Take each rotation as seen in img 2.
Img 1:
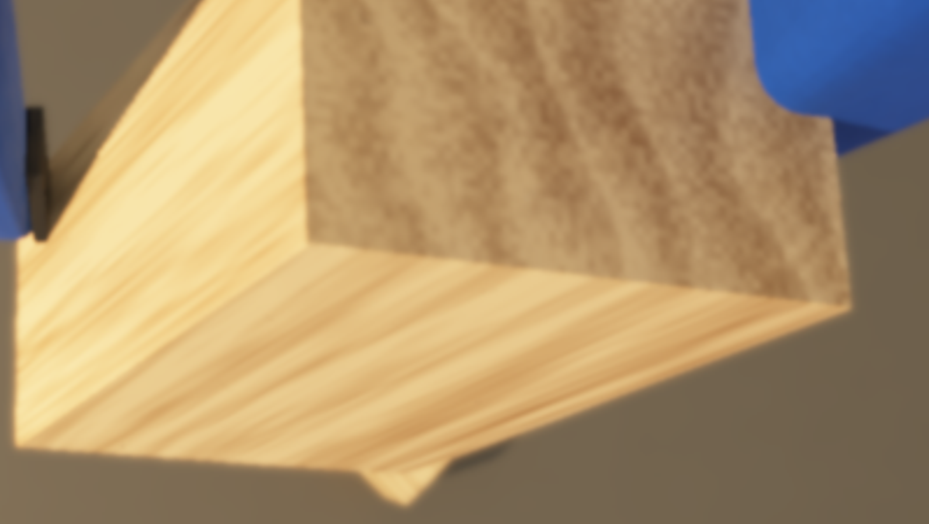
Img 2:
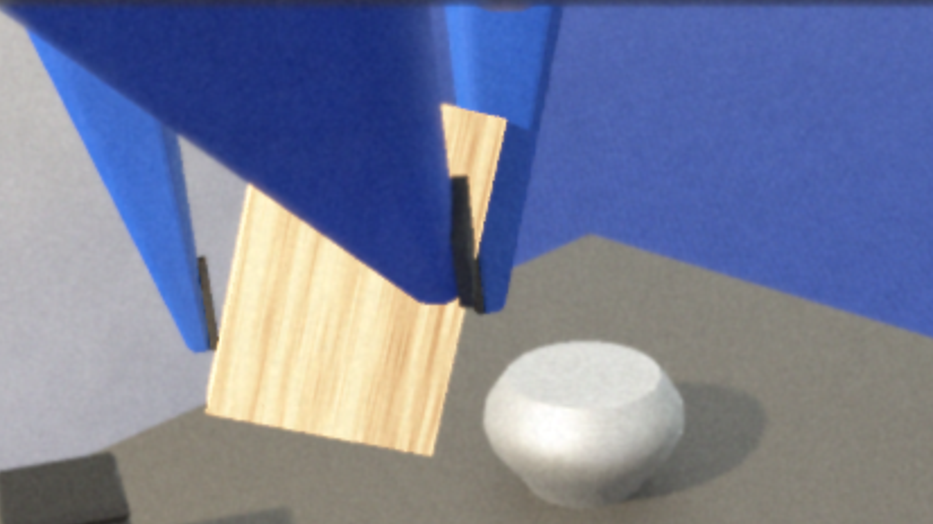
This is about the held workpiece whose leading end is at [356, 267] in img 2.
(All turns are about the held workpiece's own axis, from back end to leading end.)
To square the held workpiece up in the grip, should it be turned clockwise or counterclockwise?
Counterclockwise
